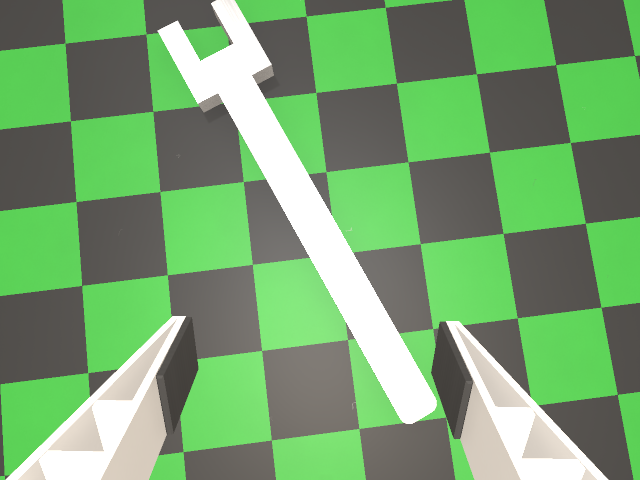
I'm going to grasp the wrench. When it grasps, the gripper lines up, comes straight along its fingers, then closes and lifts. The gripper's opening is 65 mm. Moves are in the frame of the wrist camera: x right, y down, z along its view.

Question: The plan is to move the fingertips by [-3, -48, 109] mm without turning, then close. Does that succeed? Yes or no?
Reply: No

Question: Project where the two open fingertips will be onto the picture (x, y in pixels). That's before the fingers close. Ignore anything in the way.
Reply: [250, 202] and [372, 204]

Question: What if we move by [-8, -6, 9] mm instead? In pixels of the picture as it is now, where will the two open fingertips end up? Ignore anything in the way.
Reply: [176, 314] and [398, 318]

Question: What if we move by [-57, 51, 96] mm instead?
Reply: [139, 397] and [268, 399]
